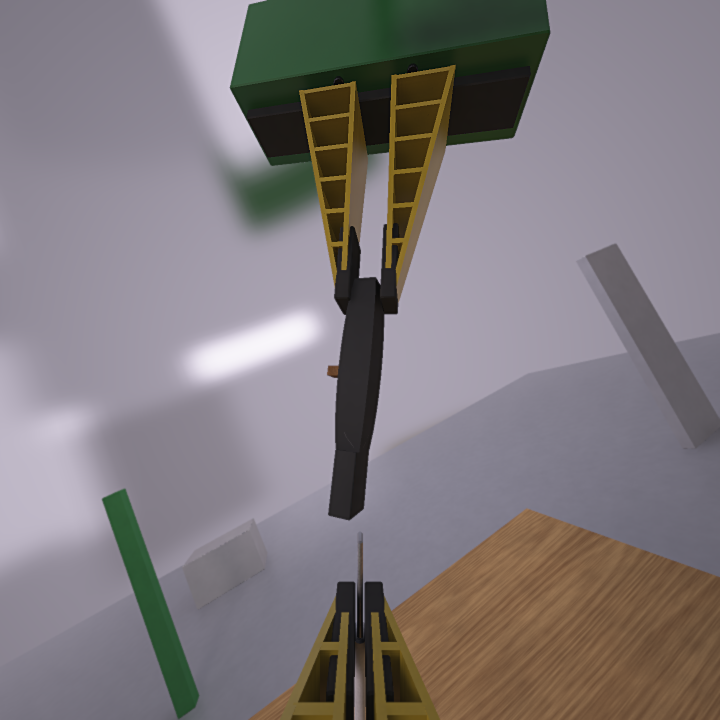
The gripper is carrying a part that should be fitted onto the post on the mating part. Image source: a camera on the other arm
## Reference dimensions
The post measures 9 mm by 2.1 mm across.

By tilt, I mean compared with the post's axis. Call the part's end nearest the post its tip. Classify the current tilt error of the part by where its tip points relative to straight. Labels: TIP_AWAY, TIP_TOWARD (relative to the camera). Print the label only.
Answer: TIP_TOWARD
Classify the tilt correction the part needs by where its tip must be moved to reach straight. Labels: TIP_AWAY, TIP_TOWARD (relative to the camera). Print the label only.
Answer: TIP_AWAY
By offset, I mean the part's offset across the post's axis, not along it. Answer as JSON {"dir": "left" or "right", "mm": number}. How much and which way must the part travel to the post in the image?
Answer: {"dir": "right", "mm": 4.9}
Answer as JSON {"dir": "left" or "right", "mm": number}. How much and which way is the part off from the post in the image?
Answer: {"dir": "left", "mm": 4.9}
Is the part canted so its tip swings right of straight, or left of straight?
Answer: Left
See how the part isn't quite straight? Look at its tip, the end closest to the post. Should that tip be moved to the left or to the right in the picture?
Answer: Right
